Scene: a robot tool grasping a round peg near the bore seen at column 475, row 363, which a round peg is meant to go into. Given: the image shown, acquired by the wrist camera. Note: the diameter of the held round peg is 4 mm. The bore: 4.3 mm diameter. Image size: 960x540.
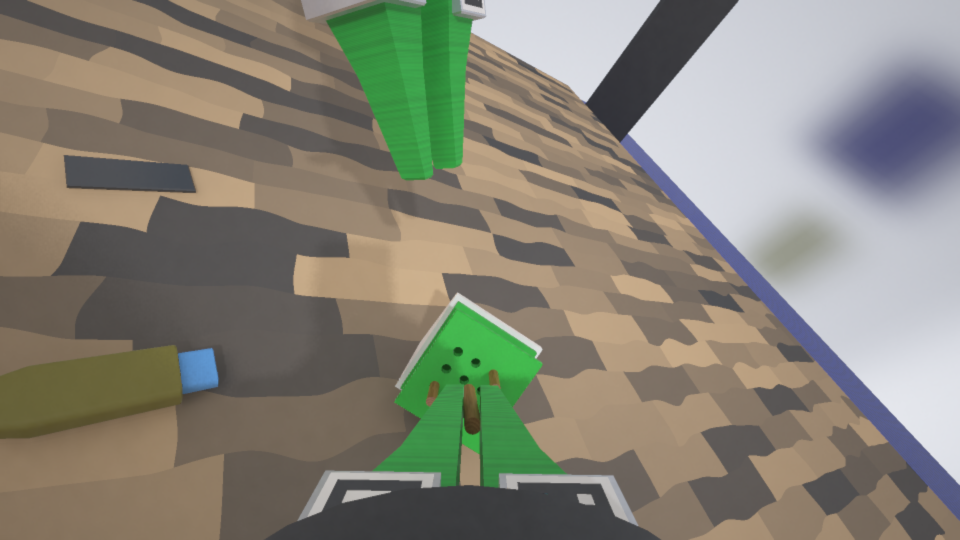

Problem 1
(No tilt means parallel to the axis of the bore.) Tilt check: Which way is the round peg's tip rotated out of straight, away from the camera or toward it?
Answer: The tip is rotated 8° away from the camera.
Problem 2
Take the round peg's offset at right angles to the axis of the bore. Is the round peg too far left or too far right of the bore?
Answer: left
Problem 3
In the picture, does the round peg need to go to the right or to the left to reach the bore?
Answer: It needs to go to the right.
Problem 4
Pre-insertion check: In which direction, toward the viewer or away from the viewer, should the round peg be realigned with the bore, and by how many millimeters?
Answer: Away from the viewer, 7.7 mm
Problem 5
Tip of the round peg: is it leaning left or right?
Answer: Left.
